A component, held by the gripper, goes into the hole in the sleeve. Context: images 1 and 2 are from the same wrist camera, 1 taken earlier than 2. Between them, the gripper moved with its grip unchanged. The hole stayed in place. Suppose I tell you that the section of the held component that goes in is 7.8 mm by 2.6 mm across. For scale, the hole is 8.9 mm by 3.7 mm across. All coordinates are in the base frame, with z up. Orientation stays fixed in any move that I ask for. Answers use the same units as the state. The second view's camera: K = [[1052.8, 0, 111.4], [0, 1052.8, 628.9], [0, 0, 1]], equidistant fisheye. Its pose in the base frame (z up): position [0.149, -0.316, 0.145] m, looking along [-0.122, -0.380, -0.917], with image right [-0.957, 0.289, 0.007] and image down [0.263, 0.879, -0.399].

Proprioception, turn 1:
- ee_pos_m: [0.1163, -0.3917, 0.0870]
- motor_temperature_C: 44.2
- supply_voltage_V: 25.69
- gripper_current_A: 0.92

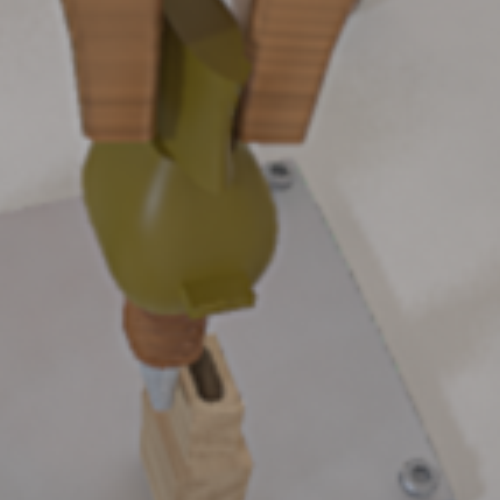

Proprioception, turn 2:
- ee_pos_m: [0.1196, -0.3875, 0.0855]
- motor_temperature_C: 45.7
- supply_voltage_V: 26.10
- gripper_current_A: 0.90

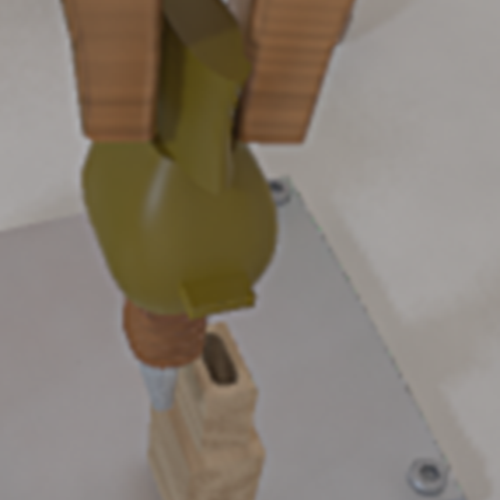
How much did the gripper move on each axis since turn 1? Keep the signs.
[0.0033, 0.0042, -0.0015]
